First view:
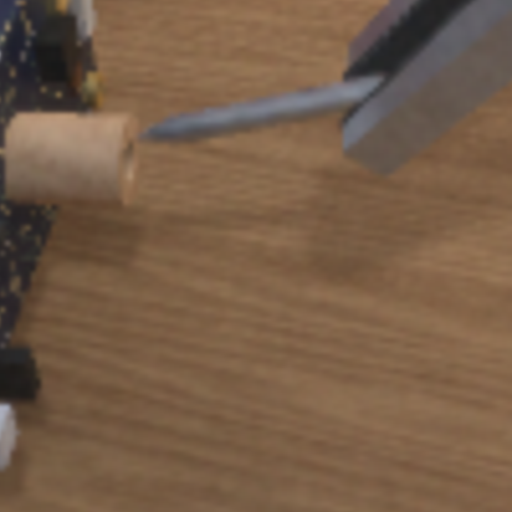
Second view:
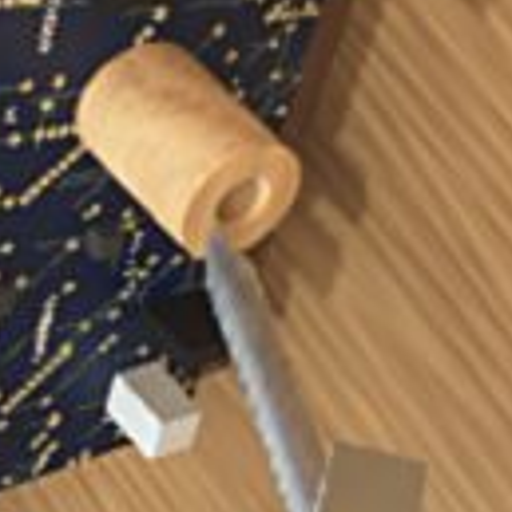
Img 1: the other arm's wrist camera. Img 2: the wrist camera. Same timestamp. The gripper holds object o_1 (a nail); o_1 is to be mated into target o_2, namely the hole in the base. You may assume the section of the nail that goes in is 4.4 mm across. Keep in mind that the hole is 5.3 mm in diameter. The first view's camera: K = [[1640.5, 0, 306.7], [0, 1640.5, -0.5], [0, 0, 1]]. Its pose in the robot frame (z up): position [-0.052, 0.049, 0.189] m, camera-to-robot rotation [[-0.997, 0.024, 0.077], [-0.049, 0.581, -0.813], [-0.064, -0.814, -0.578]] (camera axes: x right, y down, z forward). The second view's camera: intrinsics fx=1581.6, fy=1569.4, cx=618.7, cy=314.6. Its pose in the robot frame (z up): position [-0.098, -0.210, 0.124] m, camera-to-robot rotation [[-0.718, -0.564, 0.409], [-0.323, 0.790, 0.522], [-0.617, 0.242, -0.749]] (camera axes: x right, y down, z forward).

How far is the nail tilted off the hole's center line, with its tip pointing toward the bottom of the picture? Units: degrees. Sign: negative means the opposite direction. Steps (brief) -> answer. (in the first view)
Tip at (135, 138)
30 mm back along its center line: (322, 101)
If it were straight, that would be at (342, 145)
The difference has a component of 42.1 px toward the top of the picture
At about 7.23 px/mm, that's 42.1 / 7.23 = 5.8 mm
Its back end leans asin(5.8 / 30) = 11° that way, so its tip points toward the bottom of the picture
Final answer: +11
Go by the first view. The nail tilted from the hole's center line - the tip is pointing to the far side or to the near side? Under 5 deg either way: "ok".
far side
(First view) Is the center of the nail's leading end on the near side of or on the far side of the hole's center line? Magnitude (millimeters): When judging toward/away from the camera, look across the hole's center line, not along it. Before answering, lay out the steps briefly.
The first view: tip at (135, 138), hole at (129, 161)
The second view: tip at (211, 223), hole at (242, 203)
Let g be the gap along the axis, d the offset away from the first view's camera, and s the offset downward in the first view
s ≈ -3.4 mm
In the first view it looks 0.7 mm out along the axis: 0.97 g + 0.25 d = 0.7
In the second view it looks 3.3 mm across the axis (down is positive): -1.0 d - 0.04 s = 3.3
Solving: g = 1.5 mm, d = -3.2 mm
Final answer: near side, 3.2 mm
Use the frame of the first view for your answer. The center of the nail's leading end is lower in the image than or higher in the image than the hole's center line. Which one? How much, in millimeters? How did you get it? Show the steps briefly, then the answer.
Tip at (135, 138), hole at (129, 161)
Gap along the axis ≈ 1.5 mm
Pushed straight in, it lands at (125, 137)
Its miss has a component of 23.7 px toward the top of the picture
Scale that way ≈ 6.95 px/mm
Offset = 23.7 / 6.95 = 3.4 mm
Final answer: higher, 3.4 mm
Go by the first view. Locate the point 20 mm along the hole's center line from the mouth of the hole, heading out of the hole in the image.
(265, 166)
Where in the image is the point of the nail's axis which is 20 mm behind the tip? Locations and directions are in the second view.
(273, 391)
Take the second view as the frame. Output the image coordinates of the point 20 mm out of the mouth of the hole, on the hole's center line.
(378, 338)
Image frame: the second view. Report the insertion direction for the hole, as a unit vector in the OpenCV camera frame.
[-0.69, -0.63, 0.36]
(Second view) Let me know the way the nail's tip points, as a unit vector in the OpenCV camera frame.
[-0.40, -0.74, 0.54]
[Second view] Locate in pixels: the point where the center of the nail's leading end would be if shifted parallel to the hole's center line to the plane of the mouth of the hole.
(201, 213)
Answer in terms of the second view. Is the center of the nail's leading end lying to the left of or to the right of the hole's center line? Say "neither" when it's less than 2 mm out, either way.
left
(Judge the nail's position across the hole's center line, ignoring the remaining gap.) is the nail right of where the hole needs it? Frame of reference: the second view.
no
